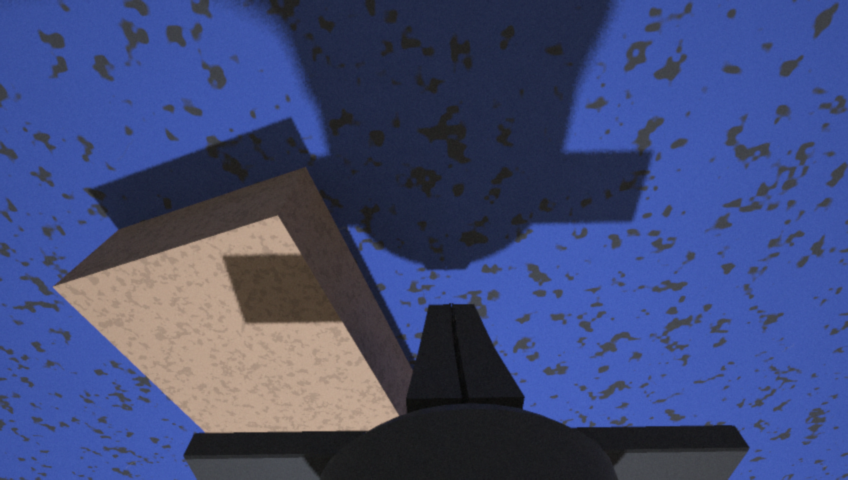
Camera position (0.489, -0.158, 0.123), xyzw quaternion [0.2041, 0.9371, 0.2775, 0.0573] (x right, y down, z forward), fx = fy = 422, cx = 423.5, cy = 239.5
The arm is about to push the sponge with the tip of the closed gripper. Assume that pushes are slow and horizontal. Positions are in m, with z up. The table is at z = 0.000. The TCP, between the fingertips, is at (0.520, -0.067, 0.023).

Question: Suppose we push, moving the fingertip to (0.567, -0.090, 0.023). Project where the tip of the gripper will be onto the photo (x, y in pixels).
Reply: (286, 318)

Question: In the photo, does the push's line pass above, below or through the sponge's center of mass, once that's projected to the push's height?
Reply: Above it

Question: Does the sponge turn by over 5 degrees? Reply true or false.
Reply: true
